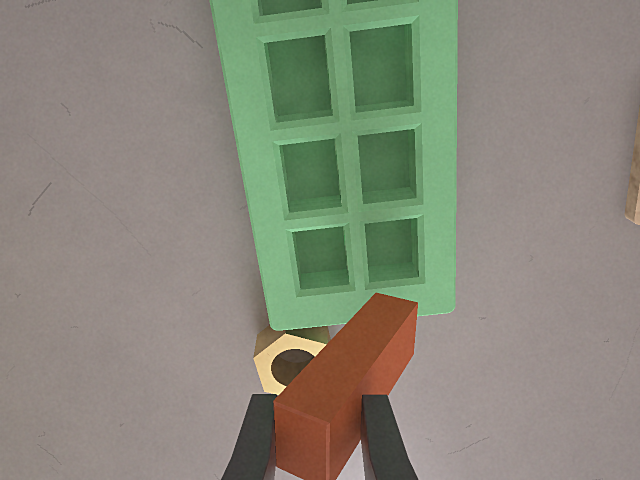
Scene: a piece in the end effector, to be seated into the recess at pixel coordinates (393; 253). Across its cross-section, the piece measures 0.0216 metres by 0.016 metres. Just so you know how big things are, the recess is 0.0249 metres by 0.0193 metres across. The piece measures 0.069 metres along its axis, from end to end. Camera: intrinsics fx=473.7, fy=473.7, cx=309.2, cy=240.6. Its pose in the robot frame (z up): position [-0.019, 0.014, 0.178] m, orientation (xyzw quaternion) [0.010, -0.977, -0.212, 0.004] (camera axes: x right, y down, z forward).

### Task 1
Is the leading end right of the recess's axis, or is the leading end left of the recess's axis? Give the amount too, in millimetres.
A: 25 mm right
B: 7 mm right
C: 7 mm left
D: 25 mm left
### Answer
C

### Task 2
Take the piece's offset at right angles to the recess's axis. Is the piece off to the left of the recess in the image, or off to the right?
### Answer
It's off to the left.

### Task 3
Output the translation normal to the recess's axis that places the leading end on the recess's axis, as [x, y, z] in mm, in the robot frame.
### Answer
[0.9, -22.4, 0.0]

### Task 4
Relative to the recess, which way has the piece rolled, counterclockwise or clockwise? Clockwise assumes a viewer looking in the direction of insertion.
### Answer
clockwise

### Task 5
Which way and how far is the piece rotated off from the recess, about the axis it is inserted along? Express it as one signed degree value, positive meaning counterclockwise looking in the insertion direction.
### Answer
-6°

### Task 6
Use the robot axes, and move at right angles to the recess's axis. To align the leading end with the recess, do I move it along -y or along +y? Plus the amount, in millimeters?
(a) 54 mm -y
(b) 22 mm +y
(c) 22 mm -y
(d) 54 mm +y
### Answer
c

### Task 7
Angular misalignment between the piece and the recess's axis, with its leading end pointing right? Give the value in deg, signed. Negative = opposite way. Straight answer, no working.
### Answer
+27

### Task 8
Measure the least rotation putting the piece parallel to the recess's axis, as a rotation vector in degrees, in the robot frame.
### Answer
[-2, -30, 0]

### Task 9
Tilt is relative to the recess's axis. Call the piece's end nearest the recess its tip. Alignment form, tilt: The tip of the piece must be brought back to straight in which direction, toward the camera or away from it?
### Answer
The tip must be brought back 14° toward the camera.

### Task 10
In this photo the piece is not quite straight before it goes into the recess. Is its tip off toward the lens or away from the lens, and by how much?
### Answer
Away from the lens, 14°

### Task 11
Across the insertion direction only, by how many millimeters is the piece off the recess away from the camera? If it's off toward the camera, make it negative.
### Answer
+21 mm

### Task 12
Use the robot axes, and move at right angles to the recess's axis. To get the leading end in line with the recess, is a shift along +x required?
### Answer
yes

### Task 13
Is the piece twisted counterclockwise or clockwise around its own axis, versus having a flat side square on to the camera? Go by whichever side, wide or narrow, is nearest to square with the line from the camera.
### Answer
counterclockwise
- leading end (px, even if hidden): (395,322)
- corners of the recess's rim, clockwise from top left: (365,225), (418,219), (420,279), (369,285)
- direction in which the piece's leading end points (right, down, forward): [0.49, -0.31, 0.81]
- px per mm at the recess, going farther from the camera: 2.4
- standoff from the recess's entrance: 12 mm
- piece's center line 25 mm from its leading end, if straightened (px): (408,367)
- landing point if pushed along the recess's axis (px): (390,304)
